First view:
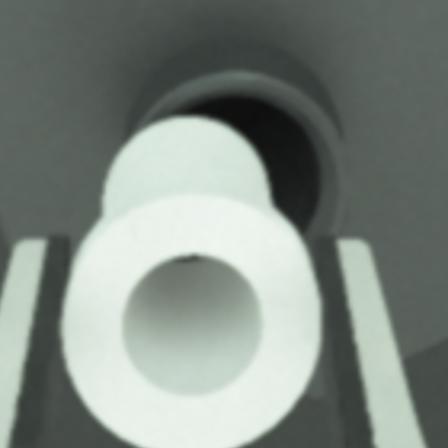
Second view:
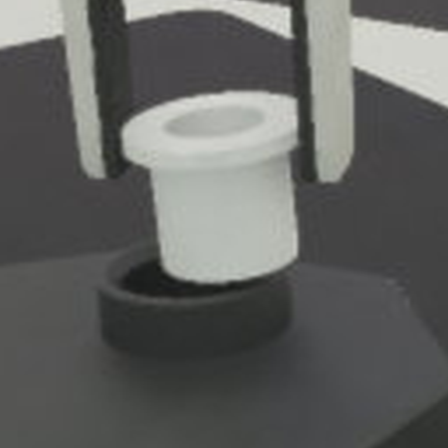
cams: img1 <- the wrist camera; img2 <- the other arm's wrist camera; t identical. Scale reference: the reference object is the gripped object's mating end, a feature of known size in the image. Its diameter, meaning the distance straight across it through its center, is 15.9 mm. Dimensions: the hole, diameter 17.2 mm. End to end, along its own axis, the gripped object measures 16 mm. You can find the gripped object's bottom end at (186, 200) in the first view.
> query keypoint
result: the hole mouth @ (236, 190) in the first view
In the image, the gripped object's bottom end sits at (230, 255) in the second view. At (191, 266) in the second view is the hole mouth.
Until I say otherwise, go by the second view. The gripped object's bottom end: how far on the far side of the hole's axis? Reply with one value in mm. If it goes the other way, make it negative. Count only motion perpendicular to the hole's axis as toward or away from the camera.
-1.4

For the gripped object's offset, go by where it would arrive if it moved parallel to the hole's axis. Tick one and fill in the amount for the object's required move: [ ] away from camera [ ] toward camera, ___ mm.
Away from camera, 1.4 mm

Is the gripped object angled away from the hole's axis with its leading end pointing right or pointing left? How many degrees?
2° right

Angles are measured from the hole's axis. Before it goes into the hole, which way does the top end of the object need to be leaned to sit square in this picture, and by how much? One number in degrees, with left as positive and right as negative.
-2°

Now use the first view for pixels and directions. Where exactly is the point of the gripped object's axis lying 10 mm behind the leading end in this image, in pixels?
(189, 271)

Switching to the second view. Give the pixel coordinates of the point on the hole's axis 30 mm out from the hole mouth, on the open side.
(170, 17)

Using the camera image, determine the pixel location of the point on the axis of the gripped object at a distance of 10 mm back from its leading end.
(220, 174)

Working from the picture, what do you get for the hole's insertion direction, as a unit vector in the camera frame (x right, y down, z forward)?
[0.09, 0.91, 0.40]

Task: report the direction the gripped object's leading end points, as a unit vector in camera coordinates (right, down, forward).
[0.12, 0.91, 0.40]

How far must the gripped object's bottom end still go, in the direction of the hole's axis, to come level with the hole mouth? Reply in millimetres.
1.4 mm

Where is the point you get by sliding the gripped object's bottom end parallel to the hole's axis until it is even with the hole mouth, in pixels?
(231, 267)

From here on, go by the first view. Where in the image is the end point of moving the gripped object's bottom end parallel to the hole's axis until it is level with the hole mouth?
(186, 191)

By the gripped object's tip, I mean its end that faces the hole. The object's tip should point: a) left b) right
b

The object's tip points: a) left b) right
a
